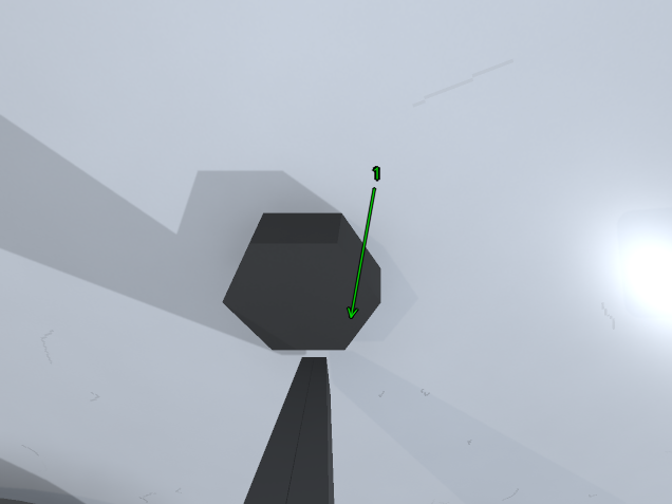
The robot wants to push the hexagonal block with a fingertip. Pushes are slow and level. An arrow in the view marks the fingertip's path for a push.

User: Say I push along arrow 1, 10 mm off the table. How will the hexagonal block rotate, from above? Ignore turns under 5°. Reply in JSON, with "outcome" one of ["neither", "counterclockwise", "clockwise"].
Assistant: {"outcome": "clockwise"}
